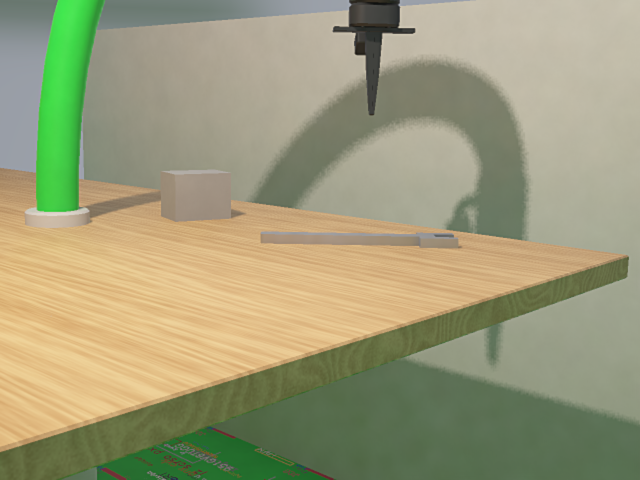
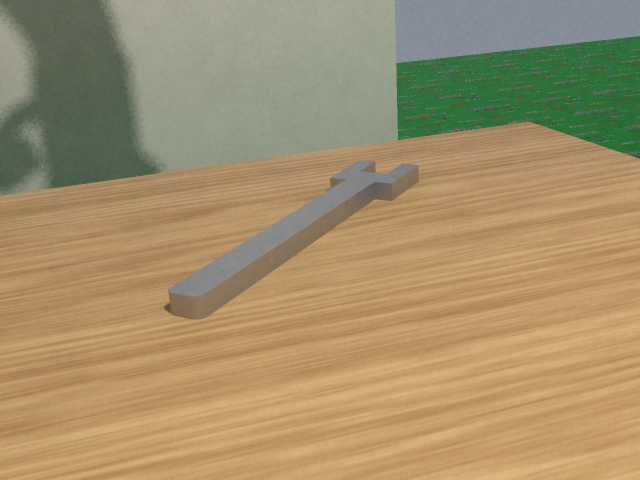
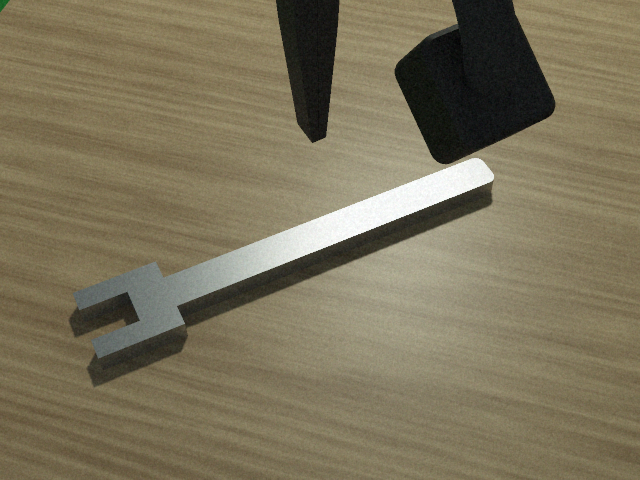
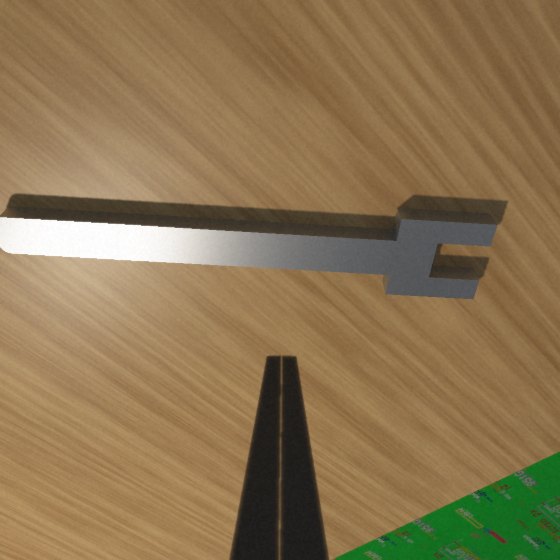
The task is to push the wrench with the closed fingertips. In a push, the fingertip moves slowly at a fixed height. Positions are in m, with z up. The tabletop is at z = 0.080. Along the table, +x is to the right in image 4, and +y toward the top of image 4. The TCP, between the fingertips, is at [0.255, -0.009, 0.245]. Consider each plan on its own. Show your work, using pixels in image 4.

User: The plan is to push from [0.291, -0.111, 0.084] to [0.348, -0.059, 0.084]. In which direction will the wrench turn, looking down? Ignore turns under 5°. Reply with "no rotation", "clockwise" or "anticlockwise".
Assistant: Center of mass: [266, 244]
Path: [346, 305] to [463, 226]
Looking along the push, its line passes 0.061 m right of the center of mass.
Pushing on the right turns it counterclockwise.
Answer: anticlockwise

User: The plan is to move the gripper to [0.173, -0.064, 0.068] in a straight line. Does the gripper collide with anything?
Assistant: Path of the gripper's tip: [281, 371] to [134, 217]
Height above the table: 0.165 m to -0.012 m
After 0.175 m, a finger hits the wrench at [147, 225].
Answer: Yes

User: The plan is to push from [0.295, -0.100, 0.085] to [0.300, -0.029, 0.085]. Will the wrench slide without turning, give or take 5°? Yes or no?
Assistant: Center of mass: [266, 244]
Path: [355, 291] to [376, 171]
Looking along the push, its line passes 0.051 m right of the center of mass.
Pushing on the right turns it counterclockwise.
Answer: No

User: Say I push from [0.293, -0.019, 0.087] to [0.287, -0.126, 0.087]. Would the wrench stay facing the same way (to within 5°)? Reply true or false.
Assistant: Center of mass: [266, 244]
Path: [365, 154] to [337, 328]
Looking along the push, its line passes 0.044 m left of the center of mass.
Pushing on the left turns it clockwise.
Answer: false

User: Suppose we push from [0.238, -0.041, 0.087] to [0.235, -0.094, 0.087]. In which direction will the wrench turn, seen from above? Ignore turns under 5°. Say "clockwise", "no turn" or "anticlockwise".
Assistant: Center of mass: [266, 244]
Path: [250, 196] to [247, 283]
Looking along the push, its line passes 0.010 m right of the center of mass.
Pushing on the right turns it counterclockwise.
Answer: anticlockwise

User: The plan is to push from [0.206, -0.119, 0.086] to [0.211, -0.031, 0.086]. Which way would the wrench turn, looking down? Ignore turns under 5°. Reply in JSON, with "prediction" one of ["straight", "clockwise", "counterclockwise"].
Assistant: Center of mass: [266, 244]
Path: [198, 317] to [195, 176]
Looking along the push, its line passes 0.037 m left of the center of mass.
Pushing on the left turns it clockwise.
Answer: {"prediction": "clockwise"}

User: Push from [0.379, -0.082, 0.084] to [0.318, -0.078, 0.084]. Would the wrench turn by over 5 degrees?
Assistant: Center of mass: [266, 244]
Path: [511, 263] to [401, 256]
Looking along the push, its line passes 0.004 m left of the center of mass.
That leaves almost no lever to turn it.
Answer: No.

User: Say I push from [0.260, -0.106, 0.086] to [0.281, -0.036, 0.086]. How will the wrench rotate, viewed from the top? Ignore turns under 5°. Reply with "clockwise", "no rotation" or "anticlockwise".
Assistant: Center of mass: [266, 244]
Path: [292, 299] to [335, 184]
Looking along the push, its line passes 0.024 m right of the center of mass.
Pushing on the right turns it counterclockwise.
Answer: anticlockwise
